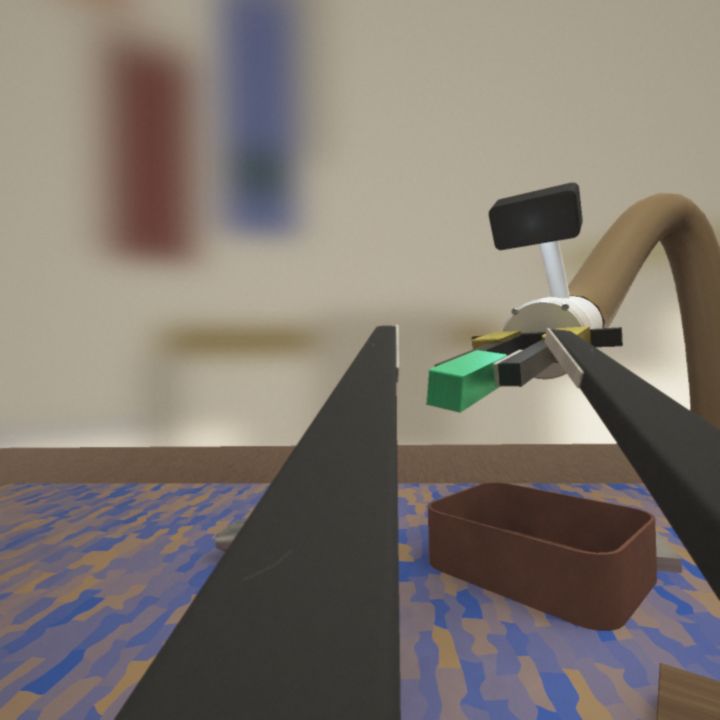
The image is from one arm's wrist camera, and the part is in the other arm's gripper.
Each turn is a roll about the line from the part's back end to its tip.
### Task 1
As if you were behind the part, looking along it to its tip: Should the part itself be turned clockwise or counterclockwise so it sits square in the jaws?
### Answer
clockwise
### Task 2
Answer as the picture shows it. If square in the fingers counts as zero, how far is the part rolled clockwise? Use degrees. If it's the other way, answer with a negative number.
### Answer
11
